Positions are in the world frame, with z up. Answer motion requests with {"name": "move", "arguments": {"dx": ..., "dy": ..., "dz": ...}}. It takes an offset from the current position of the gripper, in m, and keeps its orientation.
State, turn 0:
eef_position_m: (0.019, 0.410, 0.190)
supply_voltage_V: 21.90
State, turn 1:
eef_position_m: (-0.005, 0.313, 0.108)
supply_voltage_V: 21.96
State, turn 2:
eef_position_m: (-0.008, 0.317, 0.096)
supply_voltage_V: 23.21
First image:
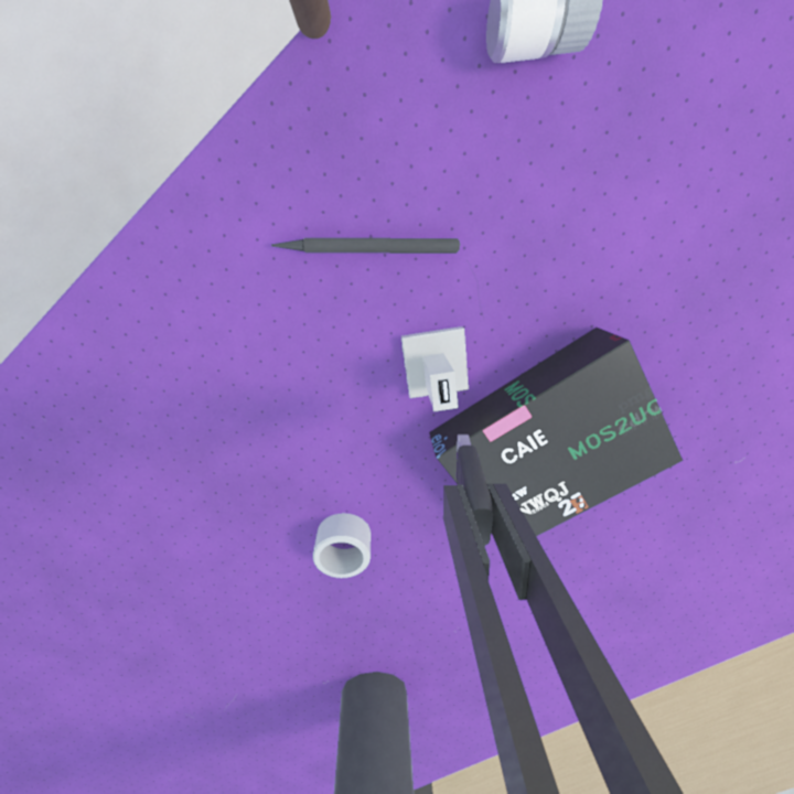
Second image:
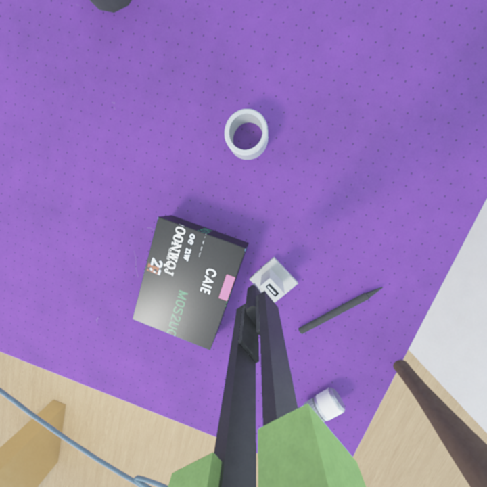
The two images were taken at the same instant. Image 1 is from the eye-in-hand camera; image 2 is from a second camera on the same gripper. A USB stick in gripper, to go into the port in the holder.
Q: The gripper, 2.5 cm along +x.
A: {"name": "move", "arguments": {"dx": 0.025, "dy": 0.000, "dz": 0.000}}
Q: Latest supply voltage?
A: 23.21 V
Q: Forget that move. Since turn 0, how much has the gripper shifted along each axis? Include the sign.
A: (-0.027, -0.093, -0.094)
